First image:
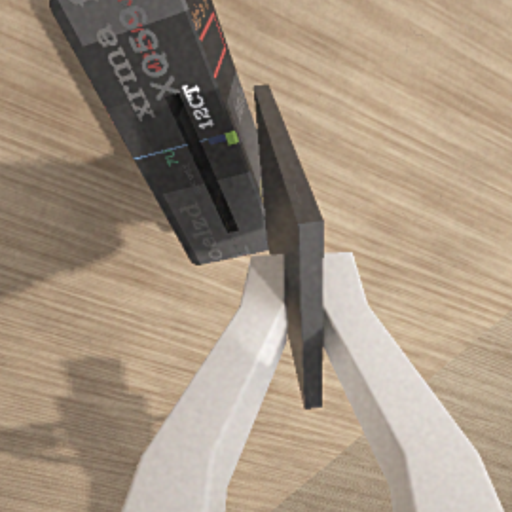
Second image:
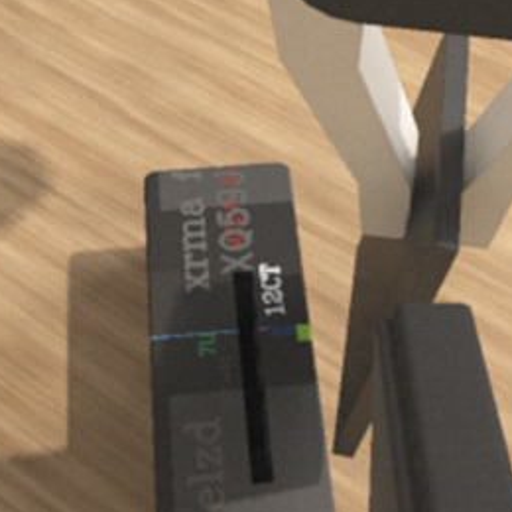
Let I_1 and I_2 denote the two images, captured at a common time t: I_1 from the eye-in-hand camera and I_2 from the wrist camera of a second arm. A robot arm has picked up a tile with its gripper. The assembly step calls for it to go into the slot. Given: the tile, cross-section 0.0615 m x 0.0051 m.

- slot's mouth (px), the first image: x=205, y=170
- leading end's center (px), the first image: x=267, y=171
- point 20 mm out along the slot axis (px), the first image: x=197, y=199
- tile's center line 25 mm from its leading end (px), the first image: x=277, y=206
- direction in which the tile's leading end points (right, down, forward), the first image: [-0.14, -0.64, 0.75]
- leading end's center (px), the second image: x=354, y=347
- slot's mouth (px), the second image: x=252, y=370
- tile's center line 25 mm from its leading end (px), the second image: x=379, y=290
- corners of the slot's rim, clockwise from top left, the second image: x=232, y=271, x=252, y=269, x=274, y=482, x=251, y=484
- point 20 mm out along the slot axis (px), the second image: x=251, y=328
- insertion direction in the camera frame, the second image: [0.00, 0.63, 0.78]
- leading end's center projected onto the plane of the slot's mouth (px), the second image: x=352, y=367
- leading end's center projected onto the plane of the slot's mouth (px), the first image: x=269, y=158
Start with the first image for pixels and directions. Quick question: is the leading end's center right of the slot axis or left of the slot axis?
right
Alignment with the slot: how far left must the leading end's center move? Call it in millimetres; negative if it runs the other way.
22.9
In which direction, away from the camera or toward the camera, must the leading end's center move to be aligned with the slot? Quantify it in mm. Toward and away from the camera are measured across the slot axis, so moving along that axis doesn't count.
11.7 mm away
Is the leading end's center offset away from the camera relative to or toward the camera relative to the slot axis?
toward
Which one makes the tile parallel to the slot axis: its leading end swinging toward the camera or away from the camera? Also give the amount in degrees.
5.5° toward
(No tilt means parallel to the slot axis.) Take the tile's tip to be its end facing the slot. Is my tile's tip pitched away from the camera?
Yes.
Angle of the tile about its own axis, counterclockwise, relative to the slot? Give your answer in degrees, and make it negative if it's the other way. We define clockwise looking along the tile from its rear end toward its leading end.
-13.6
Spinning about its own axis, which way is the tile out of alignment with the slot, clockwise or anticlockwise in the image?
It's out clockwise.
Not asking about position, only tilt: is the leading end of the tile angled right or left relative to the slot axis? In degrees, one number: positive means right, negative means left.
-9.4
